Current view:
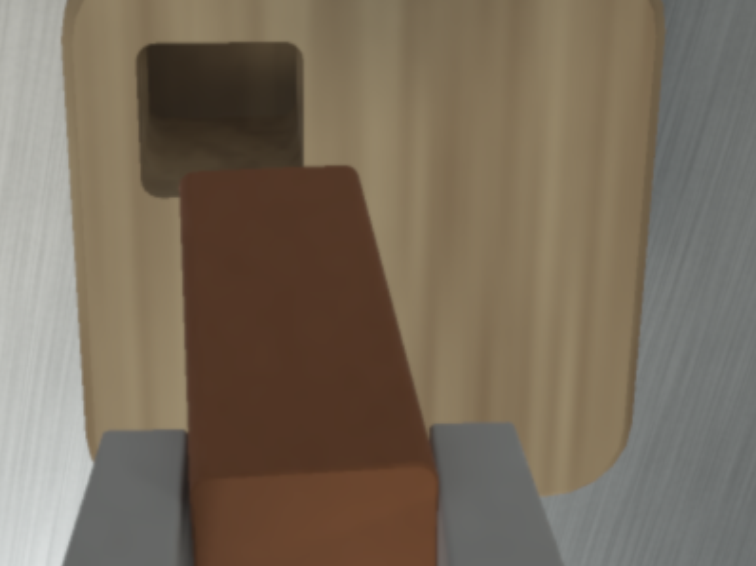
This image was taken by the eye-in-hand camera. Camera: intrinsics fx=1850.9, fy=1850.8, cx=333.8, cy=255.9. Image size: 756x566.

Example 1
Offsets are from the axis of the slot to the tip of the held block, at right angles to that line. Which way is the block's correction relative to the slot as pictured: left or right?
Left

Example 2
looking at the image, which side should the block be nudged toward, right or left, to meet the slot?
left

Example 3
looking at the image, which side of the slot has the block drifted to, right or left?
right

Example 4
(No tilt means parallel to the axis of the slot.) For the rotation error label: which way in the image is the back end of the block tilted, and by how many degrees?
Right, 2°
